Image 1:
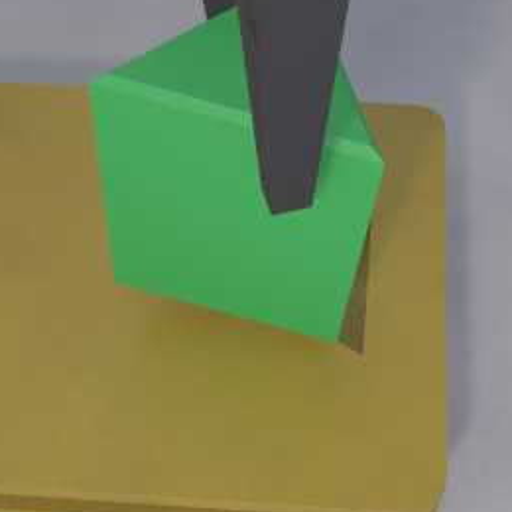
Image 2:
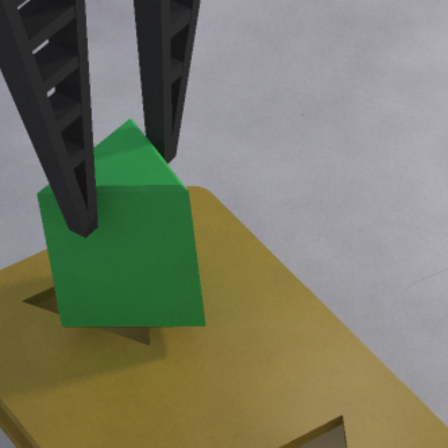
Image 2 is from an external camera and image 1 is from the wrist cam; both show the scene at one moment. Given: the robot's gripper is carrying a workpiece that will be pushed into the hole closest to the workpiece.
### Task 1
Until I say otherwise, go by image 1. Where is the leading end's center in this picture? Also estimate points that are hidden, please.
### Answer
(243, 266)
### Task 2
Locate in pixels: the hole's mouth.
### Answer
(306, 259)
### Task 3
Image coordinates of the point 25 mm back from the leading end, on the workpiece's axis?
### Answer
(252, 165)
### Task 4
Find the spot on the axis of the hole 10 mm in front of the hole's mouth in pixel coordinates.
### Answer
(304, 223)
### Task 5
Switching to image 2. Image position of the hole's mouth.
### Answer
(105, 296)
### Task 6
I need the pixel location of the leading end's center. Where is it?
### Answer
(139, 303)
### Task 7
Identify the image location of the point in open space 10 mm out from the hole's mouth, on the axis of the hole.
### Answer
(102, 269)
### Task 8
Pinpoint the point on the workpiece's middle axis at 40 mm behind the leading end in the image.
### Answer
(120, 178)
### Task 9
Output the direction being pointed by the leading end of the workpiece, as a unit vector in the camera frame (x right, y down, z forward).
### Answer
[0.09, 0.74, 0.67]
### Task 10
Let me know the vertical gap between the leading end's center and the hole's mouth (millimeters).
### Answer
3.1 mm
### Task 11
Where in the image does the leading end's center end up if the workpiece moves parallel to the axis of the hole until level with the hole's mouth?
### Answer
(140, 311)
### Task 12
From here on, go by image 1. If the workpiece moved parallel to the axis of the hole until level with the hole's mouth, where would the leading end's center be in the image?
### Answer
(245, 276)
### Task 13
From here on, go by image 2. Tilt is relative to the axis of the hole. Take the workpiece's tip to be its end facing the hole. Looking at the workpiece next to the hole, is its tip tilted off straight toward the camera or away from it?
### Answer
Its tip is tilted off toward the camera.
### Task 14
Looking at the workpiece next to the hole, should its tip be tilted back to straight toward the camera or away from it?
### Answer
Its tip should be tilted back away from the camera.
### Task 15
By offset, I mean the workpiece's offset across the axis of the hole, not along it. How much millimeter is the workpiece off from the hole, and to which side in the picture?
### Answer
9.0 mm to the right
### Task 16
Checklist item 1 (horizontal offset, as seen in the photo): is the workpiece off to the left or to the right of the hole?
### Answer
Right
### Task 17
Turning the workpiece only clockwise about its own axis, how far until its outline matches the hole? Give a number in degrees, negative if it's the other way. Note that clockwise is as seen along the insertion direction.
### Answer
21
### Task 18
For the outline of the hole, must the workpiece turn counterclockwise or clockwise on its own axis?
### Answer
Clockwise
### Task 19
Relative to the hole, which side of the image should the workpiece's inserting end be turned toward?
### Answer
Left
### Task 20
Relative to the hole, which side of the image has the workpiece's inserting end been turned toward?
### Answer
Right
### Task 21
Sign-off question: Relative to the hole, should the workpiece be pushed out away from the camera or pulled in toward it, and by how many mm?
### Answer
Out away from the camera, 6.8 mm
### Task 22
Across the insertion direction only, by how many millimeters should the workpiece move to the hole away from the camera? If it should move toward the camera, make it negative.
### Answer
+6.8 mm
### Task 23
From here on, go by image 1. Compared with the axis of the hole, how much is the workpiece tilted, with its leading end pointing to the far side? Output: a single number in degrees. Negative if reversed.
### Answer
1
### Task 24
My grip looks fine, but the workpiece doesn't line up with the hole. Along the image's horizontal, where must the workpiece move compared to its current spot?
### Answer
To the right of it.
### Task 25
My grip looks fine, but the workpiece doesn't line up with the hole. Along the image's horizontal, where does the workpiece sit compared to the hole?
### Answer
To the left of it.
